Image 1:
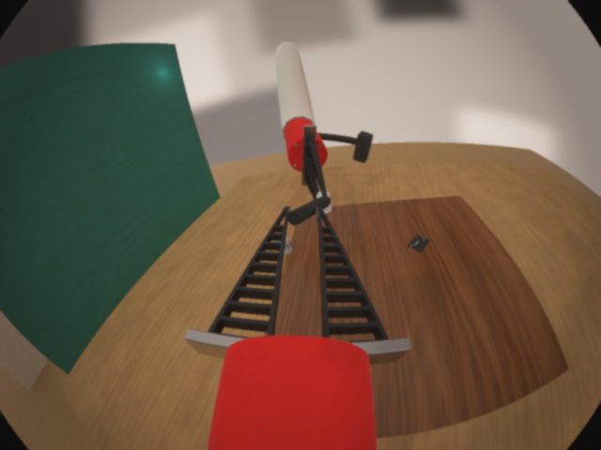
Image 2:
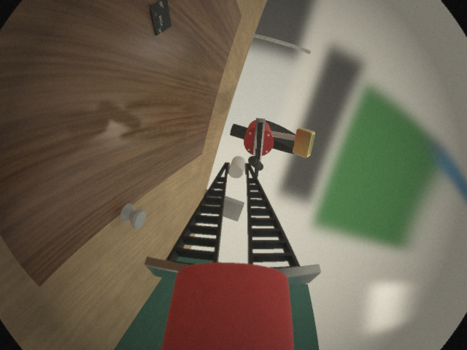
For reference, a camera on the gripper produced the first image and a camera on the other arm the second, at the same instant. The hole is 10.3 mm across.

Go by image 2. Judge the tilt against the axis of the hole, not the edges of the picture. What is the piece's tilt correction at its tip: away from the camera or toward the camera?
The tip needs 29.5° away from the camera.
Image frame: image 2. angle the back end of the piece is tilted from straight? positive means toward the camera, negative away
-29.5°
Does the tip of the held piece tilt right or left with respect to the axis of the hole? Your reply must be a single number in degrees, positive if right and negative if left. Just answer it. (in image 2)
-15.0
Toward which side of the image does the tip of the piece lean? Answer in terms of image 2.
Left
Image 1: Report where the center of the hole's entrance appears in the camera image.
(324, 207)
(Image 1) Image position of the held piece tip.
(326, 200)
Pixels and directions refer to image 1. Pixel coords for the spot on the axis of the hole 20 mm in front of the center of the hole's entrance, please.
(325, 218)
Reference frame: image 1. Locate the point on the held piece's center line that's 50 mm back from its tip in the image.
(298, 215)
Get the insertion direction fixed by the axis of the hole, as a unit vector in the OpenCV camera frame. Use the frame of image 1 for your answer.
[0.04, -0.59, 0.80]
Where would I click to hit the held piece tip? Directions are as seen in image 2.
(252, 160)
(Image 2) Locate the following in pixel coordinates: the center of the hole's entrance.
(238, 162)
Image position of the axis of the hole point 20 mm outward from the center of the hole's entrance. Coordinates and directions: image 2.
(240, 155)
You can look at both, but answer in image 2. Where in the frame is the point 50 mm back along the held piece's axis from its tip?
(258, 166)
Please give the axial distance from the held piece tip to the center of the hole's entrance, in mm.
9.5 mm
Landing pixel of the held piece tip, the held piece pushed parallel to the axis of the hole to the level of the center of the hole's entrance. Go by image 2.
(251, 163)
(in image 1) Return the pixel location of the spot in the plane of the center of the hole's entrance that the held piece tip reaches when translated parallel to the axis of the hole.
(326, 195)
